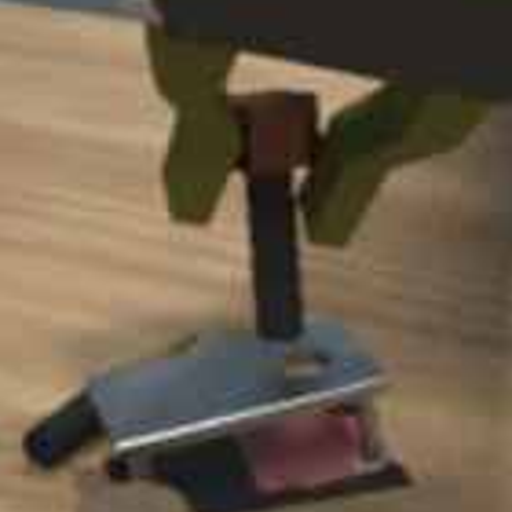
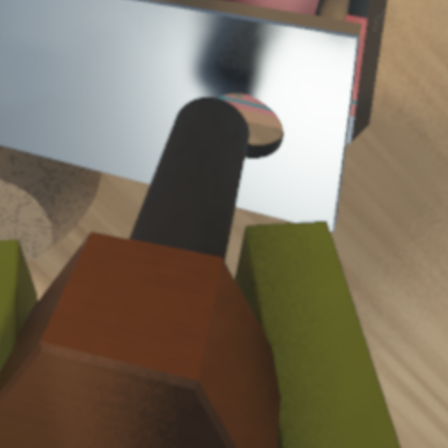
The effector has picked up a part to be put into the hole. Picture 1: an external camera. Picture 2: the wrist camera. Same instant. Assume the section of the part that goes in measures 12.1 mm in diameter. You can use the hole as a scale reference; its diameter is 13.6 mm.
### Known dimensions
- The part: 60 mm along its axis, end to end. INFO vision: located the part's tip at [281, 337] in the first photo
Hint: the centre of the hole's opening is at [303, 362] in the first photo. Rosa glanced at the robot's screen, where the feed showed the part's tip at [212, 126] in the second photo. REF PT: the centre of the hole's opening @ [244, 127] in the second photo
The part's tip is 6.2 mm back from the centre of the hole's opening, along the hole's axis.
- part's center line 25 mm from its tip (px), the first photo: [273, 239]
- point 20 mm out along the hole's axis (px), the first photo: [292, 290]
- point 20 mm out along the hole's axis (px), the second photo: [212, 213]
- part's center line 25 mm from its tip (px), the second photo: [184, 224]
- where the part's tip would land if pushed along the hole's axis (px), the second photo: [222, 103]
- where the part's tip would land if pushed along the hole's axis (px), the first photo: [284, 359]
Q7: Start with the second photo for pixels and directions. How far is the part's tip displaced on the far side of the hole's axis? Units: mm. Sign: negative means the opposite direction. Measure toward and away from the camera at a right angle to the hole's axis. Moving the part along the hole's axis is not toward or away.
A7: -3.0
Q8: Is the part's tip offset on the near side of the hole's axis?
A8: yes
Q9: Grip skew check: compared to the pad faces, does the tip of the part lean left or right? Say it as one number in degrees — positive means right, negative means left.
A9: 17
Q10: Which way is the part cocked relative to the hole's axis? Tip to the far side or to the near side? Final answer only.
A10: far side
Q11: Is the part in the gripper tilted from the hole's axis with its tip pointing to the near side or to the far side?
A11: far side
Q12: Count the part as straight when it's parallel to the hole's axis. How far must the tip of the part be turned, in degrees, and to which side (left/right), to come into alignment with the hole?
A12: 4 degrees, right
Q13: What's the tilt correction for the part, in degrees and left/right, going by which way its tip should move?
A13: 4° right
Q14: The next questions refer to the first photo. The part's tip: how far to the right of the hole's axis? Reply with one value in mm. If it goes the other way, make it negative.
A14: -4.6
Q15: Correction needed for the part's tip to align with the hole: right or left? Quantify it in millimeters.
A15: right, 4.6 mm
